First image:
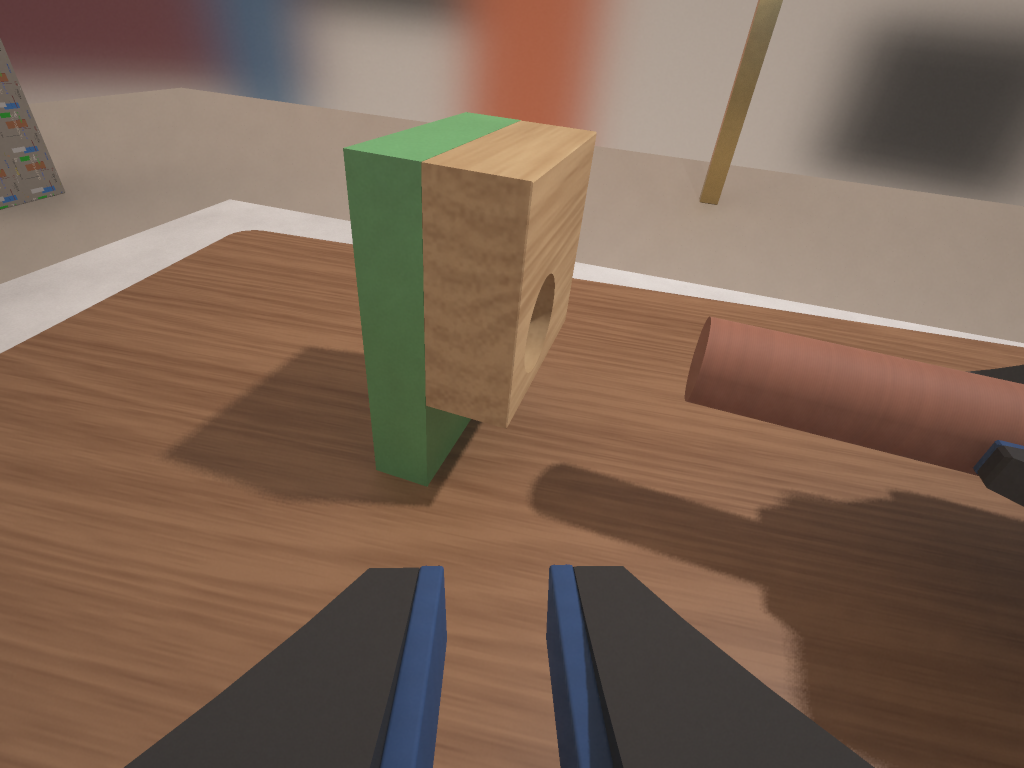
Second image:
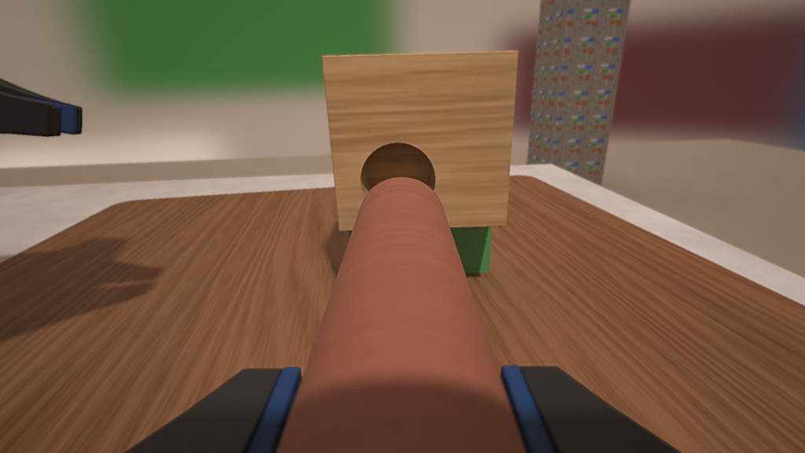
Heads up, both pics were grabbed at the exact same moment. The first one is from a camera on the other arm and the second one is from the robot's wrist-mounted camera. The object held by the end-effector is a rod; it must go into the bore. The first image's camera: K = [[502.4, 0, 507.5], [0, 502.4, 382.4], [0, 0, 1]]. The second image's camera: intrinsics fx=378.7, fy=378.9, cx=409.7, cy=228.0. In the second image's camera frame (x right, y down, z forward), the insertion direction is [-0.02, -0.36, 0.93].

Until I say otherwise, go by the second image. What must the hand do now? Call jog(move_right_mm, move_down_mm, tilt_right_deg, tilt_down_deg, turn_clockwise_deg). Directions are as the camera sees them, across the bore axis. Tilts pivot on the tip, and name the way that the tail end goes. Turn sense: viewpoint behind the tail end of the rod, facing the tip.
jog(-1.3, -0.1, 0, 0, 0)
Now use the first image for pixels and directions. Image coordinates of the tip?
(697, 359)
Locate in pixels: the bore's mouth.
(540, 324)
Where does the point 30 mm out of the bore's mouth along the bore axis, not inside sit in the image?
(648, 349)
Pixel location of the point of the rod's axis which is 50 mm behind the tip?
(911, 409)
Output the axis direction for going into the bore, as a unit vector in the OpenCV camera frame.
[-0.94, -0.25, 0.22]
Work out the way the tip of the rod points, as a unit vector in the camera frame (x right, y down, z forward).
[-0.94, -0.25, 0.22]
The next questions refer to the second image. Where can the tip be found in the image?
(401, 218)
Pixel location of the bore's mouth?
(398, 180)
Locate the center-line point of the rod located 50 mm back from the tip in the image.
(401, 332)
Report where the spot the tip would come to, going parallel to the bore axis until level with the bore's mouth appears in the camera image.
(401, 181)
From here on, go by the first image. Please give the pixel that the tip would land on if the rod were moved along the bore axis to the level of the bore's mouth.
(541, 322)
